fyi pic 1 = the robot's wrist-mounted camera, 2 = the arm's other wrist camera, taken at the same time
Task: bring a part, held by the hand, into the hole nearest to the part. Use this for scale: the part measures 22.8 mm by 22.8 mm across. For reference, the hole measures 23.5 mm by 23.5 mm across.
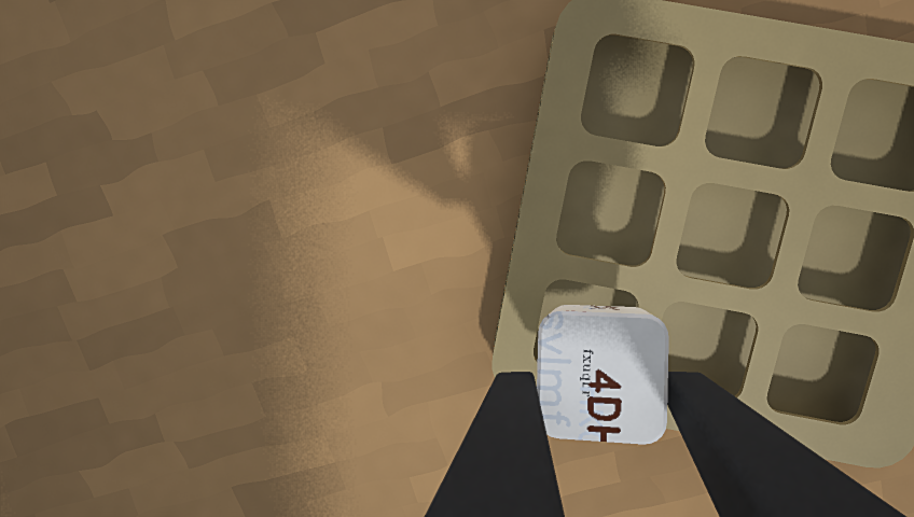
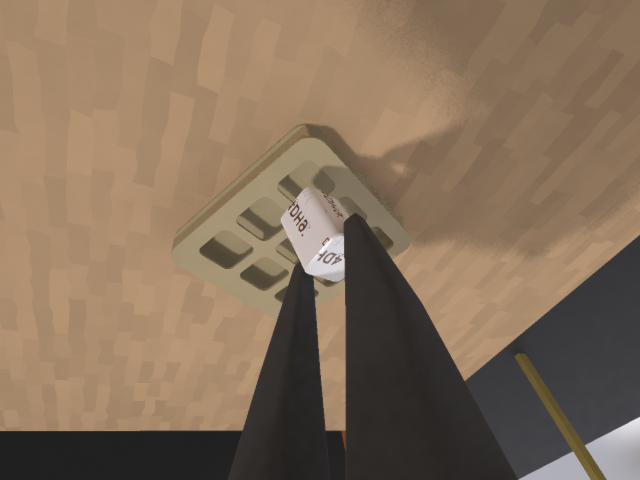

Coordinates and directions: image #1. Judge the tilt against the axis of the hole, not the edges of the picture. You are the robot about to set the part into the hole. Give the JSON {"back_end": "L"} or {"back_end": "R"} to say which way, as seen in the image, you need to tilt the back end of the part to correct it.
{"back_end": "R"}
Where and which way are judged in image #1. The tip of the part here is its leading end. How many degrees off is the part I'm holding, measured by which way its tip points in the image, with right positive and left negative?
2°
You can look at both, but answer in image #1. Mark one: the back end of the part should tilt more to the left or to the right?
right
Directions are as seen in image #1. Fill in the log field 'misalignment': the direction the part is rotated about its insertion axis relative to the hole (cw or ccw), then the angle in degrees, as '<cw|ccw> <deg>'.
ccw 10
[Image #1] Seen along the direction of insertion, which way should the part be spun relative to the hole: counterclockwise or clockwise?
It should be spun clockwise.
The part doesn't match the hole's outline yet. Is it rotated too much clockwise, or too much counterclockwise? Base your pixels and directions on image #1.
It's rotated too much counterclockwise.
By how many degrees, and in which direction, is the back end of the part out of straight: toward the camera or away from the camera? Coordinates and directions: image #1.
13°, toward the camera
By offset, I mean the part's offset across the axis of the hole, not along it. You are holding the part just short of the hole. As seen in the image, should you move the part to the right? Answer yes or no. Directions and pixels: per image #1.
No
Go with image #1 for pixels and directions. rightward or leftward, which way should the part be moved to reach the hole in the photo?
leftward
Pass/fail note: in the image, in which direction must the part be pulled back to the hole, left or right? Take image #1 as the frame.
Left
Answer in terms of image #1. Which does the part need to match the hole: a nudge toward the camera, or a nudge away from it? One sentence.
It needs a nudge toward the camera.
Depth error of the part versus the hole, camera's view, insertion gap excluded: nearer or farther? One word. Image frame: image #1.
farther
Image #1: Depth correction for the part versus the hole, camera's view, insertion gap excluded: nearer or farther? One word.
nearer
